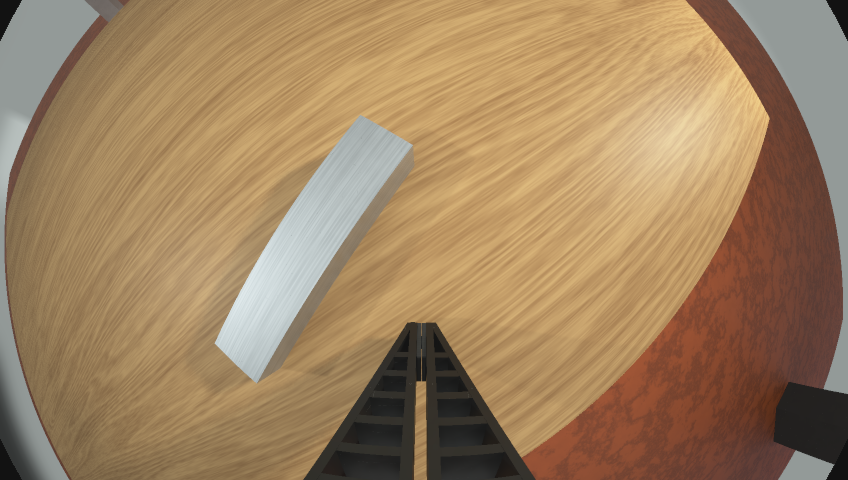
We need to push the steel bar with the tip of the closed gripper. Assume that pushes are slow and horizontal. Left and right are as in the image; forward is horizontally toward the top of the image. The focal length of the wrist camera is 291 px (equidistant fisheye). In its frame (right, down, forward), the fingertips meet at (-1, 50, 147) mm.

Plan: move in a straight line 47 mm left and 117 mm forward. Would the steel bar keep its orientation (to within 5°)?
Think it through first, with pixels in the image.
The push goes from (421, 334) to (342, 127).
In the image, it goes mostly up.
The center of mass is at (309, 253).
The push's line passes right of the center of mass.
Pushing up, right of the center of mass, turns it counterclockwise.
Answer: No.
